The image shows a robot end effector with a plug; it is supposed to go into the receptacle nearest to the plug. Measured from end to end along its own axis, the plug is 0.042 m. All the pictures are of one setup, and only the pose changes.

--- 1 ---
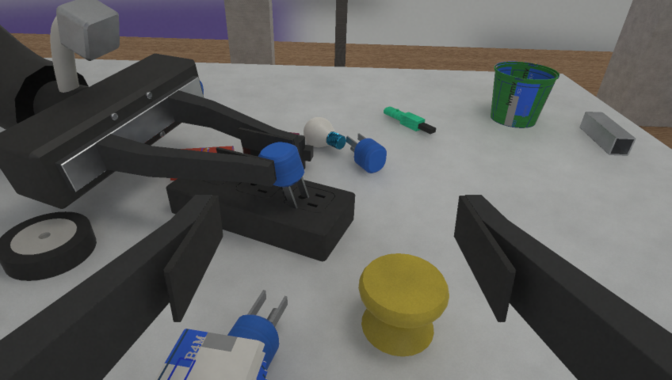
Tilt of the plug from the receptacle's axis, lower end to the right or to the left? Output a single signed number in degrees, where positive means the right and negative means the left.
15

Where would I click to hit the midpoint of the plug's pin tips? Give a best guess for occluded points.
[294, 201]

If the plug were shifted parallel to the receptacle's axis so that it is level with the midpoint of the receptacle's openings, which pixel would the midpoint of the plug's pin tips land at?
[294, 203]

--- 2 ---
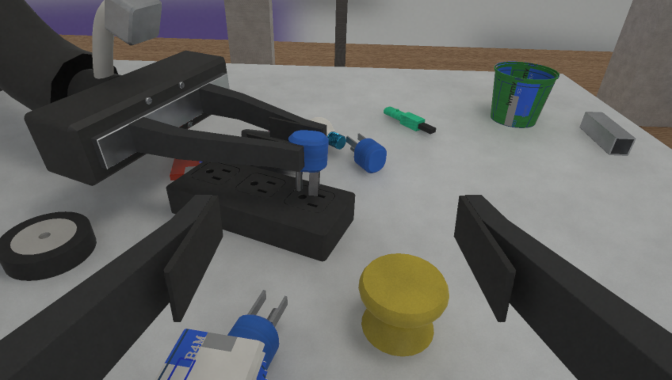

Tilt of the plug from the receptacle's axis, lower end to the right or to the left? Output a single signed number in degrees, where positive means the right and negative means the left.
-2

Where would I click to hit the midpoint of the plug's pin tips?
[306, 190]

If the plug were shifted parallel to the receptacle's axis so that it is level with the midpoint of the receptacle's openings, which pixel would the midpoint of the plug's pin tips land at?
[307, 197]

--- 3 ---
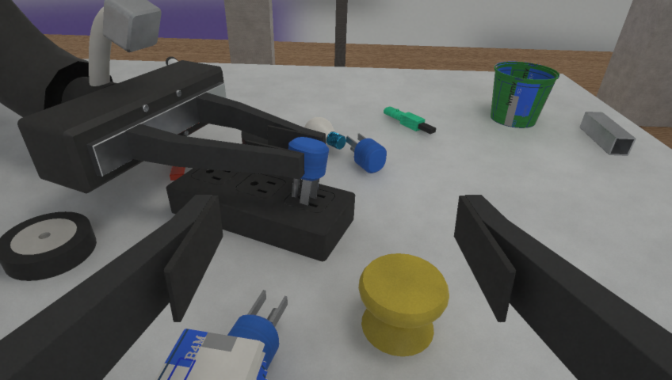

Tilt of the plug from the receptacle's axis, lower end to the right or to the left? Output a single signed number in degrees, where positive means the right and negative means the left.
-8

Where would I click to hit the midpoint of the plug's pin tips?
[301, 198]

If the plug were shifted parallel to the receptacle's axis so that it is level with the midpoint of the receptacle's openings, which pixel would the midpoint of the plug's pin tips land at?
[301, 202]

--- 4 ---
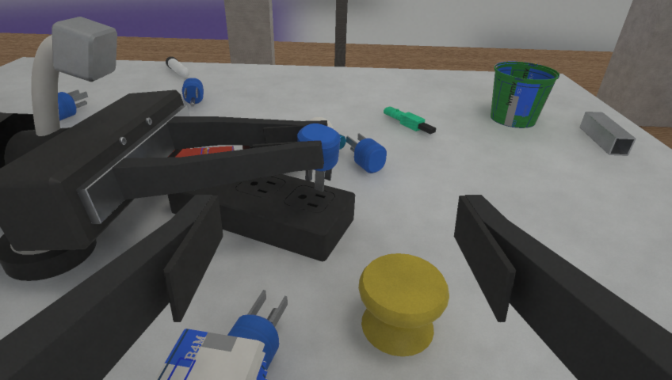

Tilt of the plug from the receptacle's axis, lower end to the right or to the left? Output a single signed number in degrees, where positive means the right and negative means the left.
-3

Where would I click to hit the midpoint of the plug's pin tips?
[316, 182]

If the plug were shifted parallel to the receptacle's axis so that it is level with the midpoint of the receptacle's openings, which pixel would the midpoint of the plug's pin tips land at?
[316, 200]

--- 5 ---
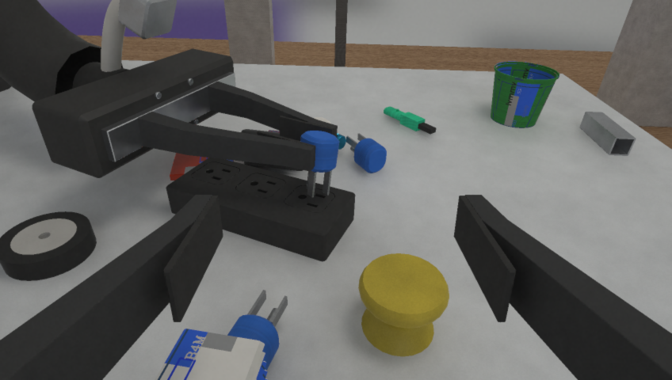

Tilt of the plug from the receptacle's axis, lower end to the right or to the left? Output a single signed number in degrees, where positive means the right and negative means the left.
-6

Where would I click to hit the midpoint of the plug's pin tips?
[314, 192]

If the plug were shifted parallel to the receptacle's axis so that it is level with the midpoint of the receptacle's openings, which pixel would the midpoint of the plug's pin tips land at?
[314, 199]

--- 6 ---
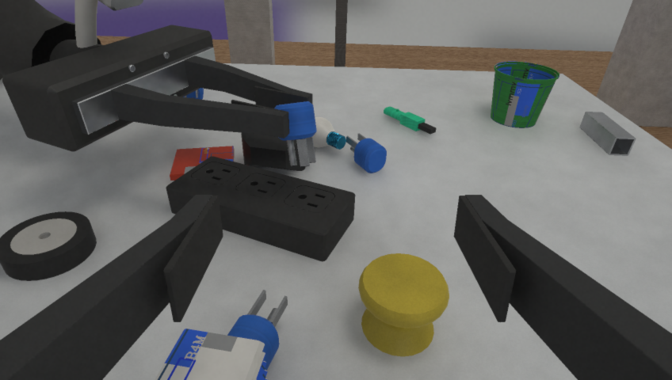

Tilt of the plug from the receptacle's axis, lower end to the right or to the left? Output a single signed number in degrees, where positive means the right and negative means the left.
7

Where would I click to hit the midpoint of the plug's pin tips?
[301, 165]

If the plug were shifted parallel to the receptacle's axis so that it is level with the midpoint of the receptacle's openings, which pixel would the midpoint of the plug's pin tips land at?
[302, 196]

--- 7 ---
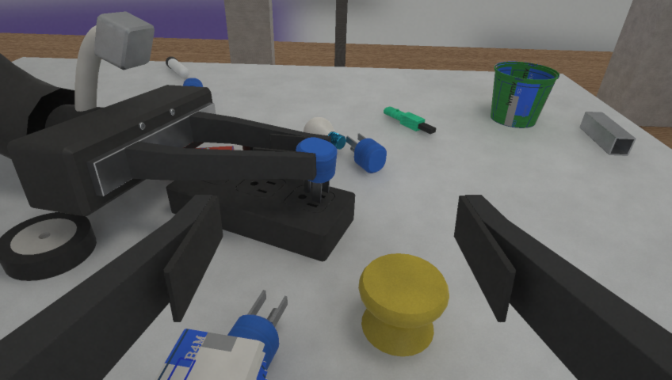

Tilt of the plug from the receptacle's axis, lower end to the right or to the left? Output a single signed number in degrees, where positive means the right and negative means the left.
-2

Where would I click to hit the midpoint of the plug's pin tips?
[314, 194]

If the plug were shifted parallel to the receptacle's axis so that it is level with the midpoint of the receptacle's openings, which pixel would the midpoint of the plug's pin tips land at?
[314, 197]

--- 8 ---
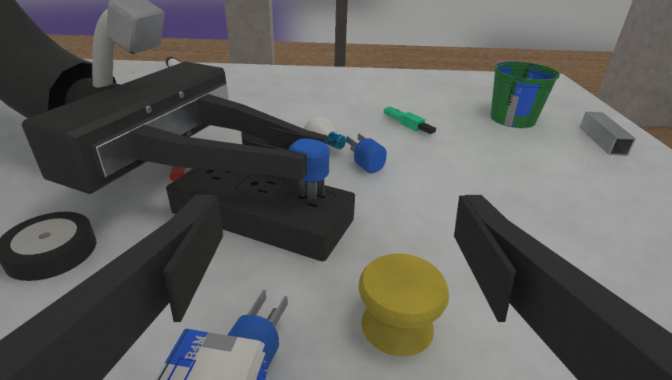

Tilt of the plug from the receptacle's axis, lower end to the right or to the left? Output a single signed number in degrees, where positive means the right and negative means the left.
0

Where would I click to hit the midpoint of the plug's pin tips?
[309, 197]

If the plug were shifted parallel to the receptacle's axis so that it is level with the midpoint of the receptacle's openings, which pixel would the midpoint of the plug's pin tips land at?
[309, 198]
